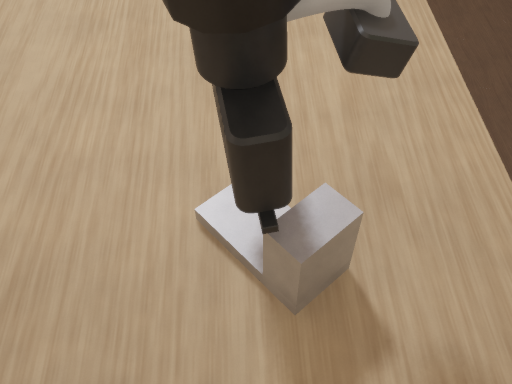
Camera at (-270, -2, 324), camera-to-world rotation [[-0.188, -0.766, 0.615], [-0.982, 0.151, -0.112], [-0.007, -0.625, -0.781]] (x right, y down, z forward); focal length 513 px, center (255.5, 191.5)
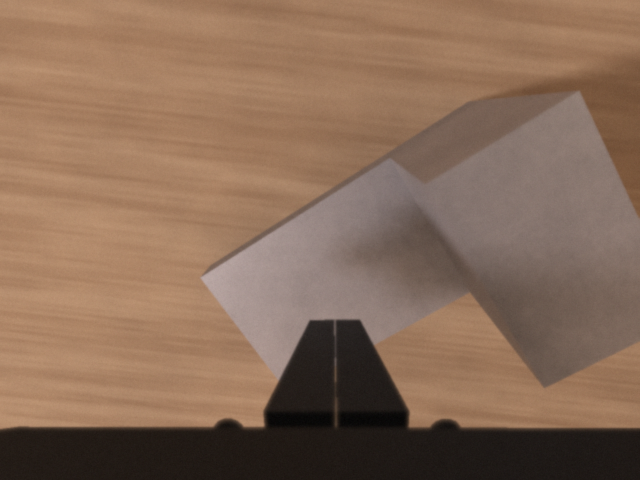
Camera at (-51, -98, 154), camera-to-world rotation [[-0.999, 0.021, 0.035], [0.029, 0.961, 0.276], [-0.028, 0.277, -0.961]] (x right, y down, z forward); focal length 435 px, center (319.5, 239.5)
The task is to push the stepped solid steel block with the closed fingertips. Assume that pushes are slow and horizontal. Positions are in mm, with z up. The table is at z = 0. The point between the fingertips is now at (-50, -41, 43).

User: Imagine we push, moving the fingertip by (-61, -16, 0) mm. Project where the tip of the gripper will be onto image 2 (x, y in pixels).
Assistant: (560, 267)

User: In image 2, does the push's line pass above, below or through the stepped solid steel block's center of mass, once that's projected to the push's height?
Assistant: Below it

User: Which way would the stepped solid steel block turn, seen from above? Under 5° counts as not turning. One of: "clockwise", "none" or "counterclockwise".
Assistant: counterclockwise
